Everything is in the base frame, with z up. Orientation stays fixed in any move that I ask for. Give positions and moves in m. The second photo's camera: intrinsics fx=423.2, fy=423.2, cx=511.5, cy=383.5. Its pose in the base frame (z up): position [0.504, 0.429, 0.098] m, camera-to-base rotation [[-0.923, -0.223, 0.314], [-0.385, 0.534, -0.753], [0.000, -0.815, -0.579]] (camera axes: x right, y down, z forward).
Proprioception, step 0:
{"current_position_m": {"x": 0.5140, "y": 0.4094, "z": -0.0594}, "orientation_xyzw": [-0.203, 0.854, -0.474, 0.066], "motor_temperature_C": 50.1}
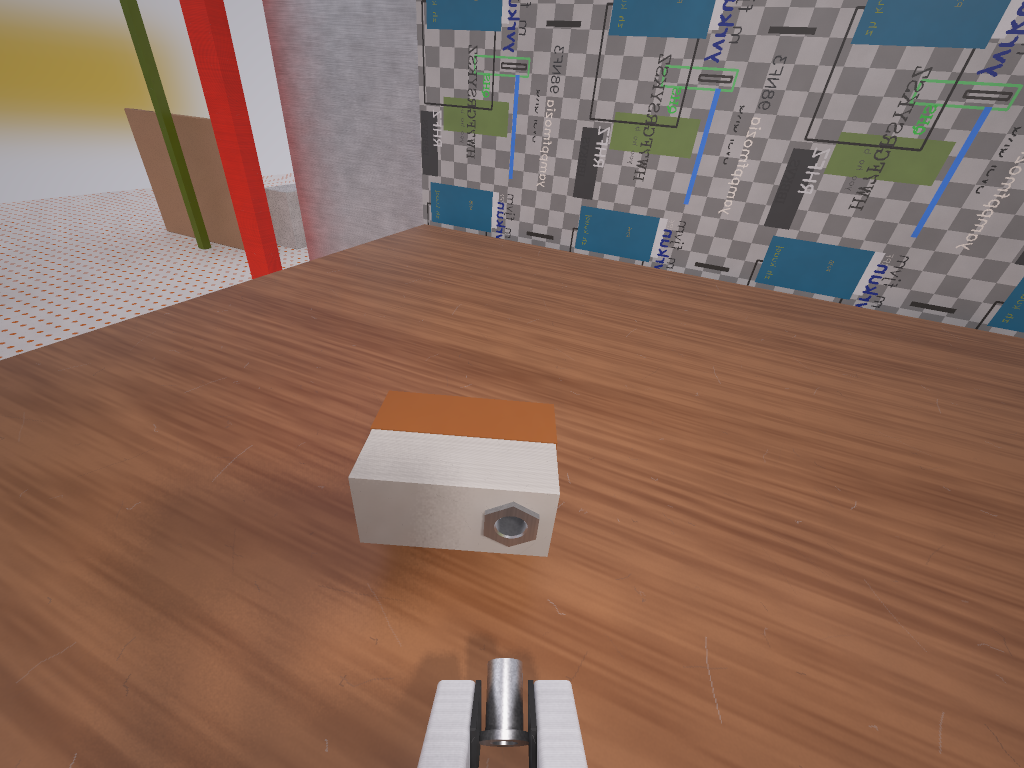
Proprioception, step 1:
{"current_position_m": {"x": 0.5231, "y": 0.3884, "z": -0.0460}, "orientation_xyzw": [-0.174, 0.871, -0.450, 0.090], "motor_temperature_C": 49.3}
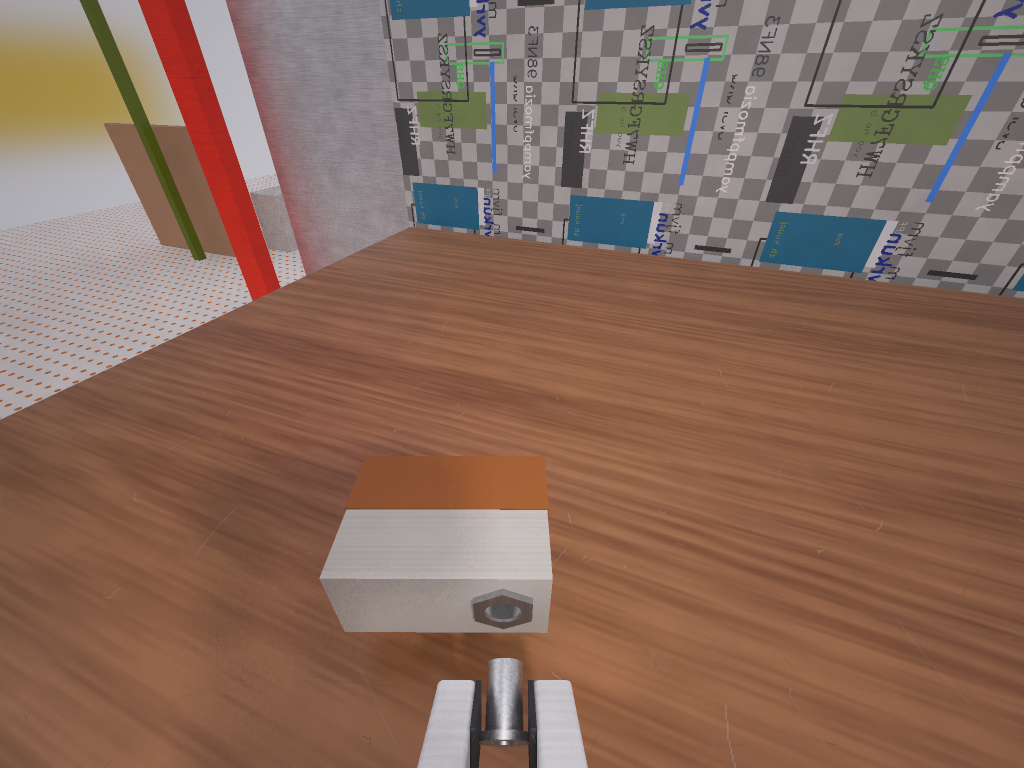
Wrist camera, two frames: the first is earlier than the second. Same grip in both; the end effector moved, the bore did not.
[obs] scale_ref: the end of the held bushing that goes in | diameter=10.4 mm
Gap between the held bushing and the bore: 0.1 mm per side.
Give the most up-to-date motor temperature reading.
49.3 C
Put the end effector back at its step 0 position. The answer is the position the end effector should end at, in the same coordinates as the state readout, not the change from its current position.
{"x": 0.5140, "y": 0.4094, "z": -0.0594}
